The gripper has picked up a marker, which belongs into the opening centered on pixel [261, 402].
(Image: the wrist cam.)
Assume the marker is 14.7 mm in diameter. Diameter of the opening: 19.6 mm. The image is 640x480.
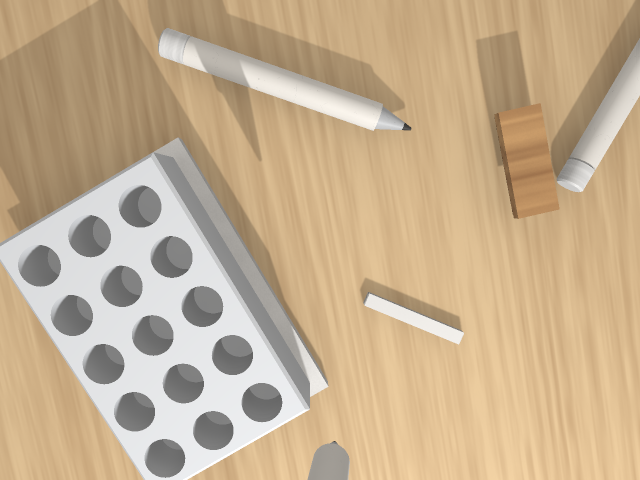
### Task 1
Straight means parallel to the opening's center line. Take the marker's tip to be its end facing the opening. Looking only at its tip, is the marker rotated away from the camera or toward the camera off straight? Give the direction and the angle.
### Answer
Away from the camera, 5°
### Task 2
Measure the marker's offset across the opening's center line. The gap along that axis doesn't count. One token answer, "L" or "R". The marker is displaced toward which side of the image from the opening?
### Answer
R
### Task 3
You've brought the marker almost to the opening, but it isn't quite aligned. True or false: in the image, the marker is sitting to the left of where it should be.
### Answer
False
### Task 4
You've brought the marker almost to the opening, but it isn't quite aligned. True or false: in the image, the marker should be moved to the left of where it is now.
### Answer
True
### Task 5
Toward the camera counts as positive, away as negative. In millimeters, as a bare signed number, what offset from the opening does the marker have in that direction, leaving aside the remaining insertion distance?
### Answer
-5.4
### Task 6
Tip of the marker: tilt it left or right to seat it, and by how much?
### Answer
Left by 7°
